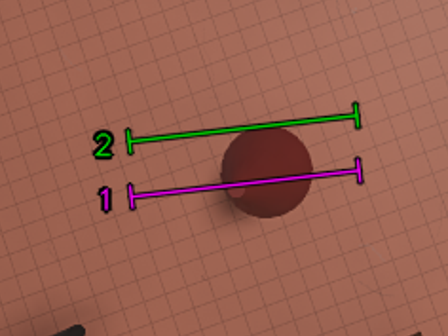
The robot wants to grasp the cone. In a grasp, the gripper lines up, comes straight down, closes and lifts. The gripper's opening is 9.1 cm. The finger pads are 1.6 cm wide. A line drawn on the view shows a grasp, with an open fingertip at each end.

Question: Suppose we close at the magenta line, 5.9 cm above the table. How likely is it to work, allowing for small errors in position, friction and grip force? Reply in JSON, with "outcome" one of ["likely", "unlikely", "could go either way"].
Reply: {"outcome": "likely"}
